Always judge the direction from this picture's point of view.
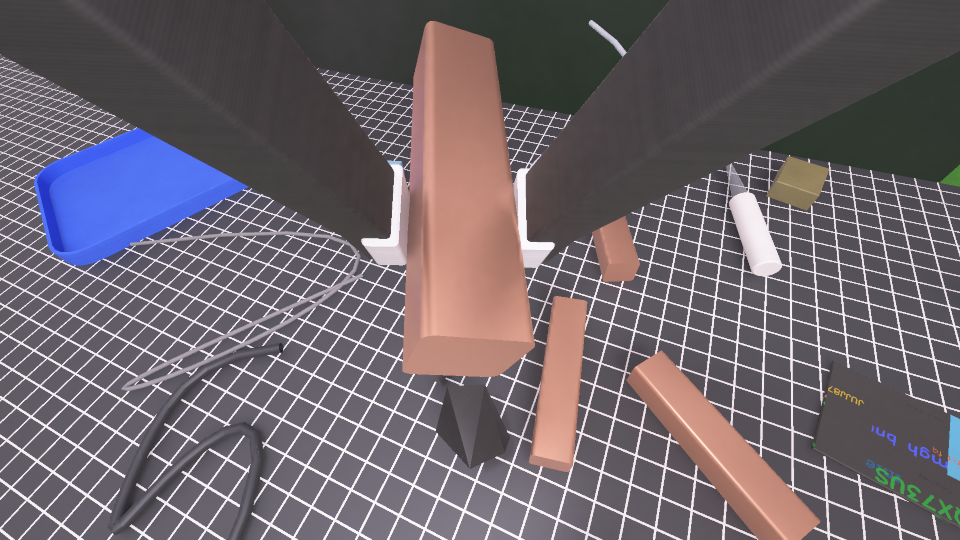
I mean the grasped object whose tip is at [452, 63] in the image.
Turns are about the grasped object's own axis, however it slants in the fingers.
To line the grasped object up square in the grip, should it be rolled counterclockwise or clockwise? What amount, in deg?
counterclockwise, 16°
